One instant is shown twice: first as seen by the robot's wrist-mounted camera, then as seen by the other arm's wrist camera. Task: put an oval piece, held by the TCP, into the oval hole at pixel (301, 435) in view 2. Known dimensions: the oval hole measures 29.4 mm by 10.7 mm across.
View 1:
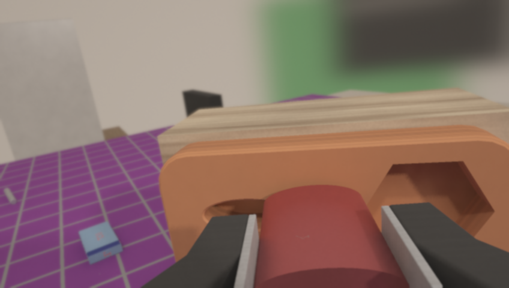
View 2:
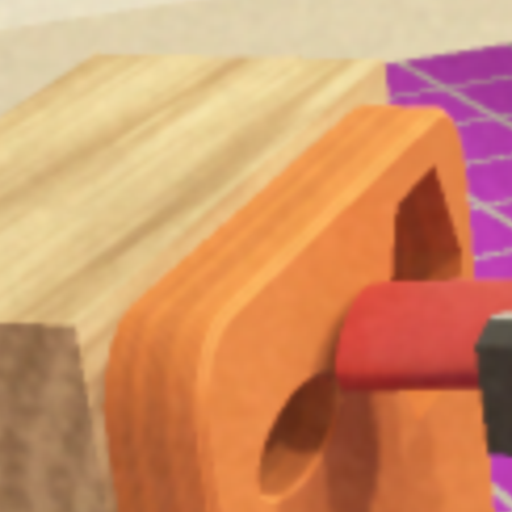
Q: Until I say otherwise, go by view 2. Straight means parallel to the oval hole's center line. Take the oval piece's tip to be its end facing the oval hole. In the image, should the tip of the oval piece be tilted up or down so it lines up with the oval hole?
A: up

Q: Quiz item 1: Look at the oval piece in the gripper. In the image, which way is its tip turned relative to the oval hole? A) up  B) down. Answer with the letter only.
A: B

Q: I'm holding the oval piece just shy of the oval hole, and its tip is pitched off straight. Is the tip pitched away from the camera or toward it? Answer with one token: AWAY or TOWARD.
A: TOWARD

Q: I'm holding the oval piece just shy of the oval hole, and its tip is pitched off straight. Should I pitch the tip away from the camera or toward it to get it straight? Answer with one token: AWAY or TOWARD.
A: AWAY

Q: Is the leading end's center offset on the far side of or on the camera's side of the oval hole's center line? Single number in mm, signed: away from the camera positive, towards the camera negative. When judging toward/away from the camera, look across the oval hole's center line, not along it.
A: +17.5

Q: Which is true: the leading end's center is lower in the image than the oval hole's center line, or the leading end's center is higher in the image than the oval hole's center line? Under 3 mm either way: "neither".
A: Higher
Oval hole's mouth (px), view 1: (247, 215)
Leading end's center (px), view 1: (312, 201)
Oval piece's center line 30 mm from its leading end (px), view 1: (323, 261)
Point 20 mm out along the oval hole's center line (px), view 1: (232, 253)
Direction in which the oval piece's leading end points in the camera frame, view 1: [0.08, -0.28, 0.96]
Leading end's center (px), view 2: (361, 336)
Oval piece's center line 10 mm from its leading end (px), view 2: (437, 334)
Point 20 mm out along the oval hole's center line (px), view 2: (454, 443)
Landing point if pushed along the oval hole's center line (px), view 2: (350, 336)
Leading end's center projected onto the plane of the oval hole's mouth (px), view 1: (312, 198)
